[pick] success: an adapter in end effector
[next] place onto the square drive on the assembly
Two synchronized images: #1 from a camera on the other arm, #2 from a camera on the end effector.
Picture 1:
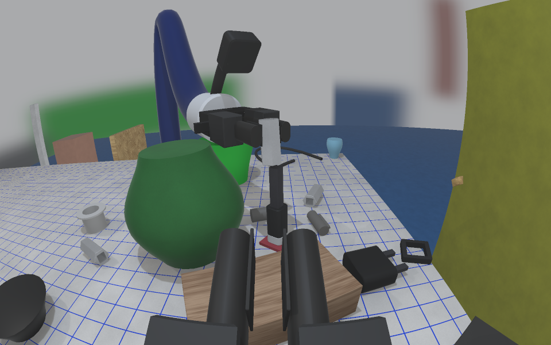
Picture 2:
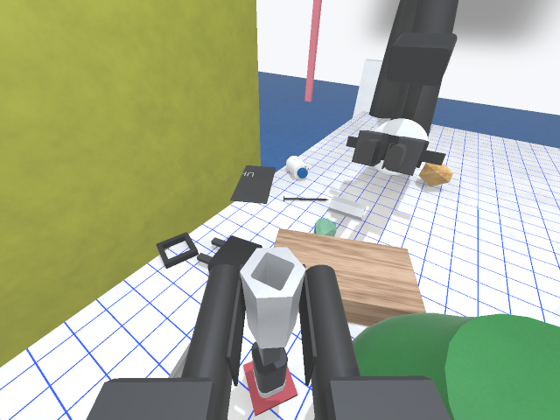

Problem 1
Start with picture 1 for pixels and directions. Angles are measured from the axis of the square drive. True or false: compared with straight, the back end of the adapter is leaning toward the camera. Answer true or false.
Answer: false

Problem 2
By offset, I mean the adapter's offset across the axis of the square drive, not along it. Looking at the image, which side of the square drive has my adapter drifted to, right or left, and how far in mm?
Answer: Left, 4 mm

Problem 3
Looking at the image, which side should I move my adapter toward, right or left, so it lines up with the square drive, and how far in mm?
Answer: Right, 4 mm

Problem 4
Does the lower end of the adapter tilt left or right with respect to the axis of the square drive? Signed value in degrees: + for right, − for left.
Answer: 2

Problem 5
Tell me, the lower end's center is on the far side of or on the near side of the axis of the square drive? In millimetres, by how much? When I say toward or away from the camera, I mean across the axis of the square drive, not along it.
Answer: 3 mm to the far side
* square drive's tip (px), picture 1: (275, 166)
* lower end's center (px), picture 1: (271, 163)
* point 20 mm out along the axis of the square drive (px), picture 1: (275, 145)
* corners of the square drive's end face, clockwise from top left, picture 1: (268, 167), (274, 164), (283, 166), (277, 169)
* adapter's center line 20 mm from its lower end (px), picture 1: (269, 141)
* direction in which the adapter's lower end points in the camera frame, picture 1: [0.07, 0.95, 0.29]
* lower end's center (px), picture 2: (272, 325)
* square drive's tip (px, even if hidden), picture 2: (269, 316)
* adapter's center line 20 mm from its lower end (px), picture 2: (272, 302)
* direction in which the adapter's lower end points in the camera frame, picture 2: [-0.03, 0.74, 0.68]
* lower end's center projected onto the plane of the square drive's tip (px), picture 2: (272, 328)
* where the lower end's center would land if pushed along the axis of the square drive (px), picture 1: (271, 165)
